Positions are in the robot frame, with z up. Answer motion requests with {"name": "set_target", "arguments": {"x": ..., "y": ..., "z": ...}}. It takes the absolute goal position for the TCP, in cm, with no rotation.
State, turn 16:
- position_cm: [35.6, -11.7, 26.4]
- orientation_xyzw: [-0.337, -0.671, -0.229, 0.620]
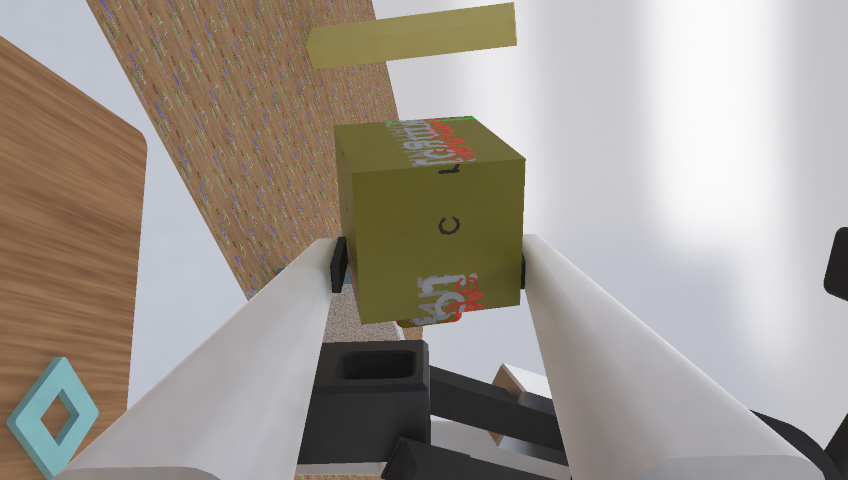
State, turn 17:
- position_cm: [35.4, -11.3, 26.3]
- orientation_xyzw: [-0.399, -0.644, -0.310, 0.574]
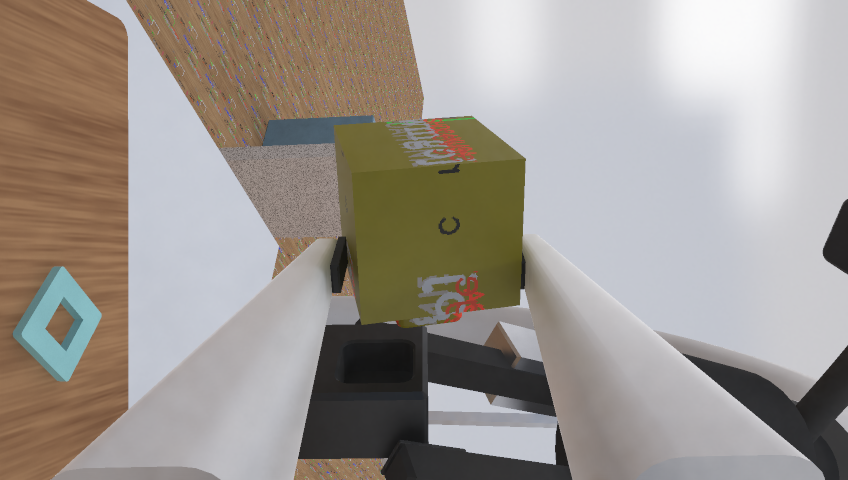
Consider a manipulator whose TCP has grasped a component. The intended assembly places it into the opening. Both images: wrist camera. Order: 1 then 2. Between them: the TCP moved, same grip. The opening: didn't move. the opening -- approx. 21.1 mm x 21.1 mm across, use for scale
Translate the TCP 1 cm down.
{"name": "set_target", "arguments": {"x": 35.4, "y": -11.3, "z": 25.3}}

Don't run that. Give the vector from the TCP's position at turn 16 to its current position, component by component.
[-0.2, 0.4, -0.1]
